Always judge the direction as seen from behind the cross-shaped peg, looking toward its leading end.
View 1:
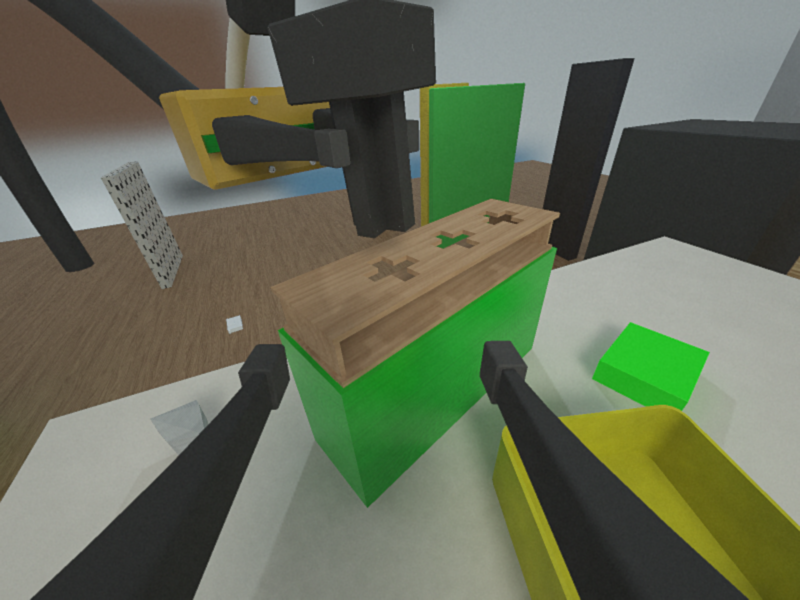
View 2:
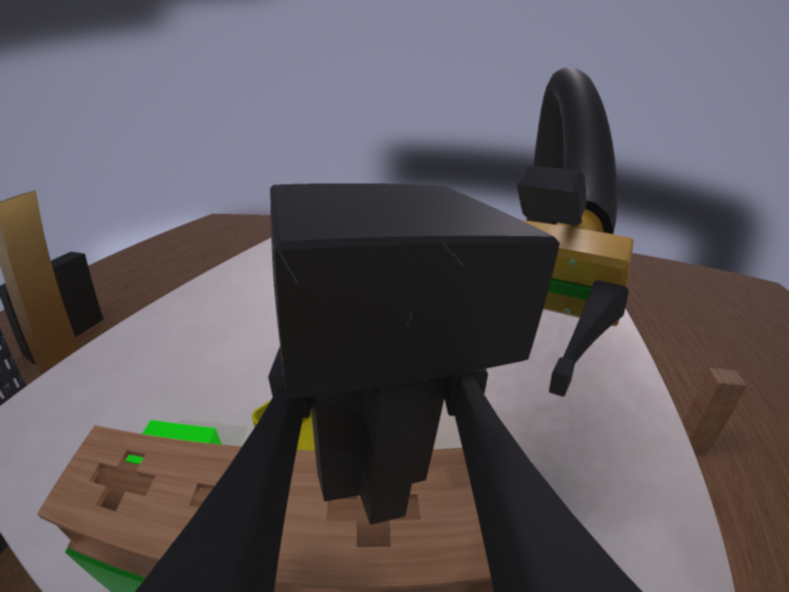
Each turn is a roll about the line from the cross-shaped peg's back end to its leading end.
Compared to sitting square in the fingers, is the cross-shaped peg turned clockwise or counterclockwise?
counterclockwise
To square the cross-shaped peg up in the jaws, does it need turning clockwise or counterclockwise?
clockwise
